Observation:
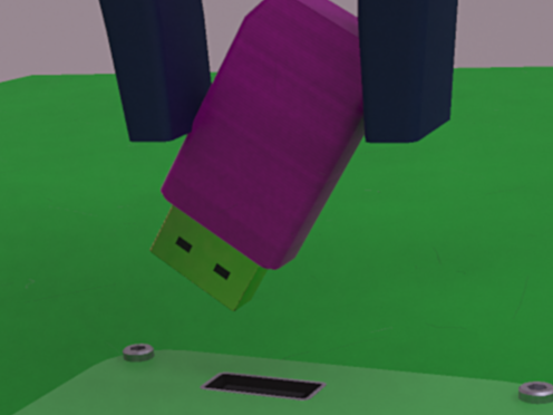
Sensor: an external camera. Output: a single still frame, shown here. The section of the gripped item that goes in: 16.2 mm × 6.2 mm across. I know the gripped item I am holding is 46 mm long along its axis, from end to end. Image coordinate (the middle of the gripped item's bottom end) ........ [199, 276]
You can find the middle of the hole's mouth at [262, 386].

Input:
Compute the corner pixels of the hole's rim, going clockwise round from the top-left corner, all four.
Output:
[202, 387], [222, 373], [323, 384], [305, 399]
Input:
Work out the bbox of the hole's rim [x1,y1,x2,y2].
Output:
[202, 373, 323, 399]
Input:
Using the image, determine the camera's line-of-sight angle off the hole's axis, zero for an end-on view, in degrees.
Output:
70°
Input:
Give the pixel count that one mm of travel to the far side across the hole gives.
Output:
2.3
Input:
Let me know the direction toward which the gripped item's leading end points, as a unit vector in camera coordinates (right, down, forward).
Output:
[-0.37, 0.80, 0.47]
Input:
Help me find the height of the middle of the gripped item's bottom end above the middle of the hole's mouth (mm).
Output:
16.4 mm
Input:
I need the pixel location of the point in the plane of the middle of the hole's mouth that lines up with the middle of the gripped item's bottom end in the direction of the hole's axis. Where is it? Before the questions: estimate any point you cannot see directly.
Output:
[208, 378]
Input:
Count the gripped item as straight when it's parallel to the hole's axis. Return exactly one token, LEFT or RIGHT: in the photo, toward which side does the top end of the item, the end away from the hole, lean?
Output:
RIGHT
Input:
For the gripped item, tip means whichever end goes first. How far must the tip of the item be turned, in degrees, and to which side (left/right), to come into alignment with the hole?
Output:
28 degrees, right
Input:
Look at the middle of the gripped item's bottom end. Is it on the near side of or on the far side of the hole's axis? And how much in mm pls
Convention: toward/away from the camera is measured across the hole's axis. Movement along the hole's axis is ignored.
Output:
Far side, 4.8 mm
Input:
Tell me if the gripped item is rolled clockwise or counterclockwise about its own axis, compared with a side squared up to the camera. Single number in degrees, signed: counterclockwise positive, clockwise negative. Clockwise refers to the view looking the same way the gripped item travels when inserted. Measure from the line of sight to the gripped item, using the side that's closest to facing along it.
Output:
-16
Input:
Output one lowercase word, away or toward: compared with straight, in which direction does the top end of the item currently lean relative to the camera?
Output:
toward
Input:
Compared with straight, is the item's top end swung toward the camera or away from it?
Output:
The top end is swung toward the camera.
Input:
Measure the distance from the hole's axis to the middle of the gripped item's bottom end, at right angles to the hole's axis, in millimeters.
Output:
9.5 mm
